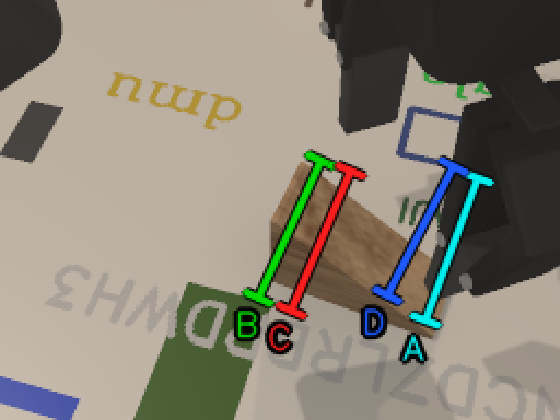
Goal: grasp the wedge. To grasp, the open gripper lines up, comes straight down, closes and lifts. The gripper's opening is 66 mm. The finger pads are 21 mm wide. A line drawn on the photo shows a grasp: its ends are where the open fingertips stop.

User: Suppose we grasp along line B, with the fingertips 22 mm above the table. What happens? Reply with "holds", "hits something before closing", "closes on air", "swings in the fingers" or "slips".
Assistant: holds
